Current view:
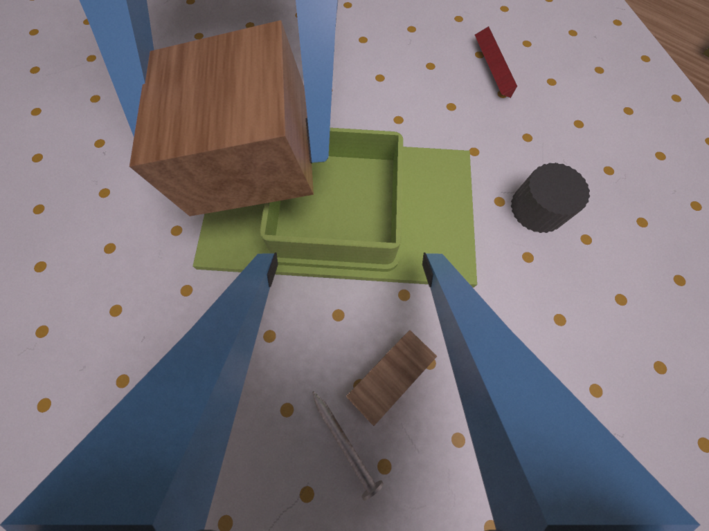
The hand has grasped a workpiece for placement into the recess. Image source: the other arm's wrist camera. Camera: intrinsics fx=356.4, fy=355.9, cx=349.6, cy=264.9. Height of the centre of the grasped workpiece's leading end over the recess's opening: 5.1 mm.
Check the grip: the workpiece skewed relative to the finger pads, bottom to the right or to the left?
right
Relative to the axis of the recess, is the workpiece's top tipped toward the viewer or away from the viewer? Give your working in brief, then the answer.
Bottom at [251, 153]
30 mm back along its center line: [211, 93]
If it were straight, that would be at [227, 94]
The difference has a component of 4.6 px away from the viewer
At about 2.42 px/mm, that's 4.6 / 2.42 = 1.9 mm
Its top leans asin(1.9 / 30) = 4° that way, so its bottom points toward the viewer
Answer: away
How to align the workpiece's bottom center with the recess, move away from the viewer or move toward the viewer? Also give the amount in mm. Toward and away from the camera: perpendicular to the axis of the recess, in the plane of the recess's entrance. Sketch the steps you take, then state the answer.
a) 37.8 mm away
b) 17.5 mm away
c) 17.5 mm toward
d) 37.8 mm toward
Bottom at [251, 153], recess at [335, 182]
Gap along the axis ≈ 5.1 mm
Pushed straight in, it lands at [254, 161]
Its miss has a component of 36.8 px away from the viewer
Scale that way ≈ 2.1 px/mm
Offset = 36.8 / 2.1 = 17.5 mm
Answer: c
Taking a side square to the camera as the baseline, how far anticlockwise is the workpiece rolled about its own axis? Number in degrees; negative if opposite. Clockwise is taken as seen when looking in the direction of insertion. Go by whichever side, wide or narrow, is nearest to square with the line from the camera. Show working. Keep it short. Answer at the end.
Across its bottom, its midline runs from [194, 164] to [310, 142]
Square to the camera, that would run from [198, 186] to [302, 121]
So it's rolled about 27° clockwise
Answer: -27
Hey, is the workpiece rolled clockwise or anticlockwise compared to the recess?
anticlockwise
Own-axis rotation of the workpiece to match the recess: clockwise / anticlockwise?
clockwise
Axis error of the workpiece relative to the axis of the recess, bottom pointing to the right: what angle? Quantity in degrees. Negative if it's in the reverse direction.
9
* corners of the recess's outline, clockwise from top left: [281, 128], [398, 135], [395, 243], [264, 234]
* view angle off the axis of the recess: 33°
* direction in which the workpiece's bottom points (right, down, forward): [0.16, 0.35, 0.92]
